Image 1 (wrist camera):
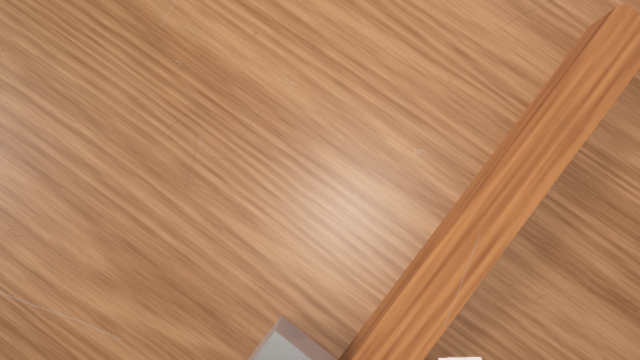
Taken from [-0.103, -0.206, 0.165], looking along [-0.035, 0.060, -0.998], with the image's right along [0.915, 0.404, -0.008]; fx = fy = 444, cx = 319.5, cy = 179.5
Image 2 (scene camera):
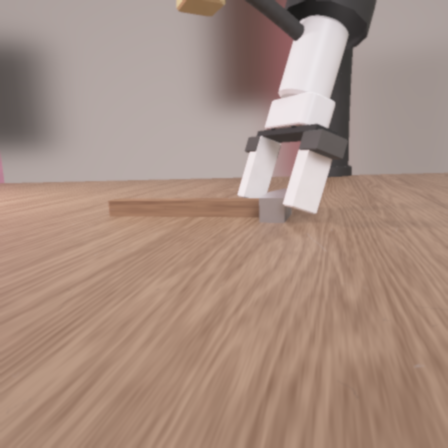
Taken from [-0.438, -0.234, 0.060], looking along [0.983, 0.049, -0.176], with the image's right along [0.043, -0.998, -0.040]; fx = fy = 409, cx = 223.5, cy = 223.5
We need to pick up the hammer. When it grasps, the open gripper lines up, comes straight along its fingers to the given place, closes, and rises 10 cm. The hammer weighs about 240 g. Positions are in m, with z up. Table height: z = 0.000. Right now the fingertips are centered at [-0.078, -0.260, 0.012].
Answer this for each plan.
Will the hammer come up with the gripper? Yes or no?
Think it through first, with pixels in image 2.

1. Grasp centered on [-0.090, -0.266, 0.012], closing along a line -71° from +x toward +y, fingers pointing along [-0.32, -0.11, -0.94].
Open fingertips: [240, 209] and [318, 202]
Their height above the table: 0.012 m
Way in: clear.
The fingers overlap it by 0.014 m from their tips.
Width at the pads: 0.036 m
Once gripped, the pads press on it head-on.
Weight: about 240 g
Center of mass: [266, 205]
The pads can hold that.
Answer: Yes
